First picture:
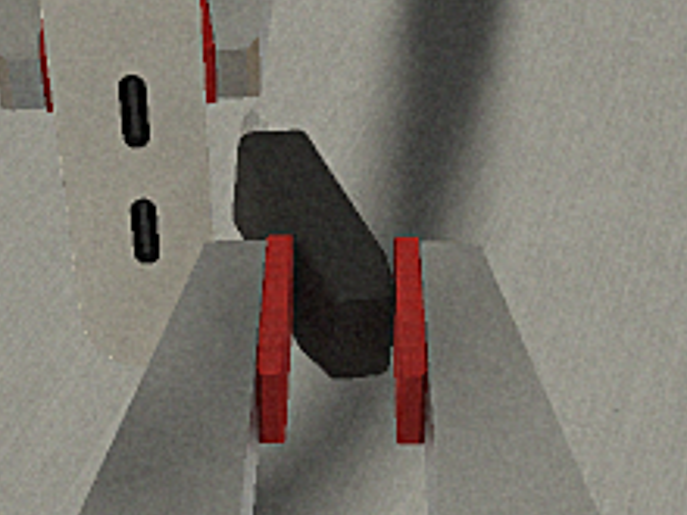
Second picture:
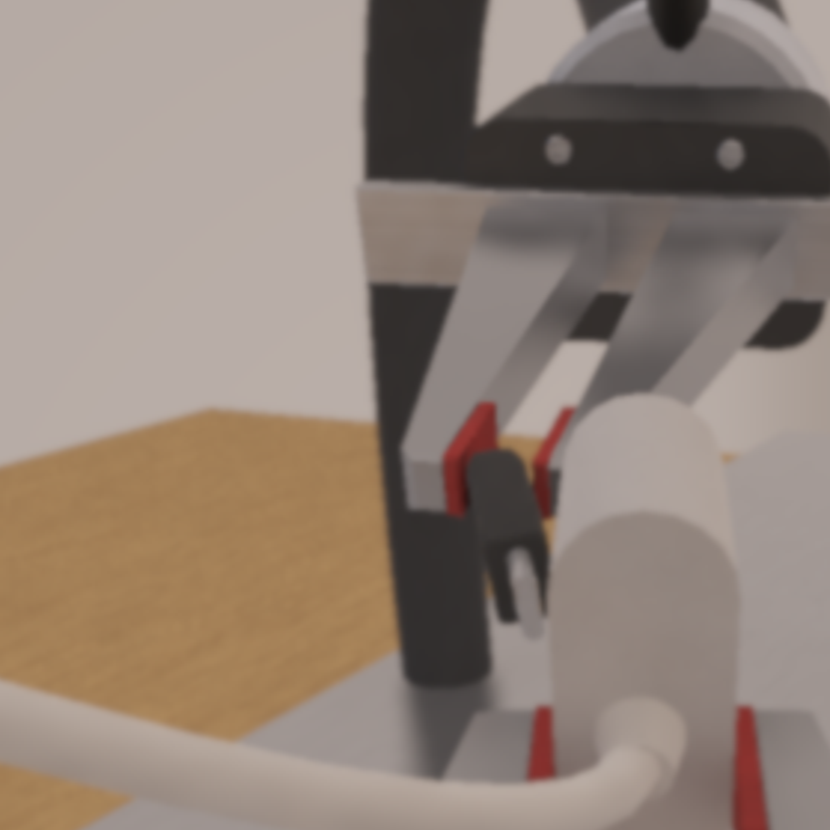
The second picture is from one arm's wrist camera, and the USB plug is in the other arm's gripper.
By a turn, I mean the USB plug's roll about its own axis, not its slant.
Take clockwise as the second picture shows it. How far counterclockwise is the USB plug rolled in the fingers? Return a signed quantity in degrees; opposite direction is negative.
7
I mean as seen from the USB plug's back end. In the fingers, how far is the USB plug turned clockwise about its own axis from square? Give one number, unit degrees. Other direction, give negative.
7
